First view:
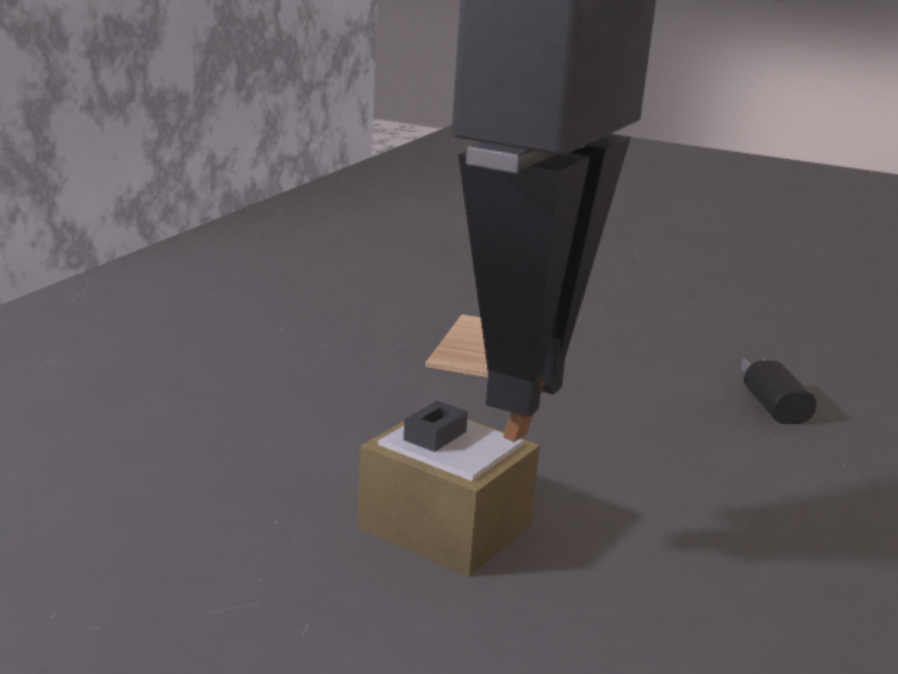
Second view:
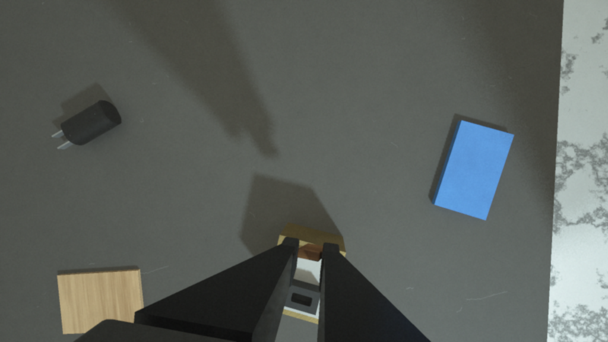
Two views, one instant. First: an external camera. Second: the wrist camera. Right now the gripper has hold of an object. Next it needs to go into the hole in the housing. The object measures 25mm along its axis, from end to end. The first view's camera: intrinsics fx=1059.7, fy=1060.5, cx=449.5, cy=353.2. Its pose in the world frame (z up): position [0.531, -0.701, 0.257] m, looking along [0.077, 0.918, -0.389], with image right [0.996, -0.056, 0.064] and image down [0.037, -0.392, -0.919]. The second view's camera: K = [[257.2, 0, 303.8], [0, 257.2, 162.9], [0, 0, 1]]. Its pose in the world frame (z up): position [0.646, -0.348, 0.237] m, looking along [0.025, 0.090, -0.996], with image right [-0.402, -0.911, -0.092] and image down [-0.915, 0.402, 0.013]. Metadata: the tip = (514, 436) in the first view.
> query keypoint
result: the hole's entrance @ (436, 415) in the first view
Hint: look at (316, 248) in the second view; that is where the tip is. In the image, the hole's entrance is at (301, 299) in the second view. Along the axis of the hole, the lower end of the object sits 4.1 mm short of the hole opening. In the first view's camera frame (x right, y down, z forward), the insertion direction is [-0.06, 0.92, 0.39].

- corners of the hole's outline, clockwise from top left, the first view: (420, 418), (439, 407), (452, 411), (433, 423)
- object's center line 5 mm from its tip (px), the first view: (518, 425)
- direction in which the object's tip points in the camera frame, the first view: [-0.29, 0.91, 0.29]
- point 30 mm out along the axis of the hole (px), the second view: (296, 326)
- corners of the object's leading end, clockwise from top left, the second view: (307, 243), (326, 247), (325, 254), (307, 250)
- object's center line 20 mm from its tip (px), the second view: (309, 253)
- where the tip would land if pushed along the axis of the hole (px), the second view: (316, 247)
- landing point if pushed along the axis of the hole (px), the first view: (513, 445)

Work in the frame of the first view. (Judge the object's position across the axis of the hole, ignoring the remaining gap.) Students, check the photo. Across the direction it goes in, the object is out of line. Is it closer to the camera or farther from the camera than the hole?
Closer

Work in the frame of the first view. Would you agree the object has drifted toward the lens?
Yes

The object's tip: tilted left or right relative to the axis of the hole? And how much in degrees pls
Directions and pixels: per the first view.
left, 13°

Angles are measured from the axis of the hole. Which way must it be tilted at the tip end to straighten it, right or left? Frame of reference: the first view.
right

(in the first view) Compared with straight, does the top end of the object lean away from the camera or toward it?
away

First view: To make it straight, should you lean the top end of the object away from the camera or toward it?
toward
